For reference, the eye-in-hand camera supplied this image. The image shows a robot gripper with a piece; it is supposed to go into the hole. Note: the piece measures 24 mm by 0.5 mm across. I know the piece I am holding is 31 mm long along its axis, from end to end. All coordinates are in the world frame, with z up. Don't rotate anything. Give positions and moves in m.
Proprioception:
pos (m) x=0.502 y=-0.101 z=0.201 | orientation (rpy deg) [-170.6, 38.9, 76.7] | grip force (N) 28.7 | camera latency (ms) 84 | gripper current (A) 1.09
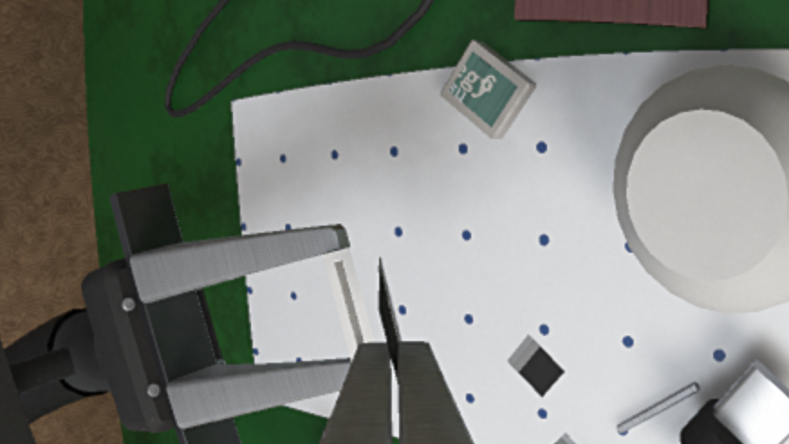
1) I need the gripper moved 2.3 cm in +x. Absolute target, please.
x=0.525 y=-0.101 z=0.201

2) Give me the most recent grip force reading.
28.7 N
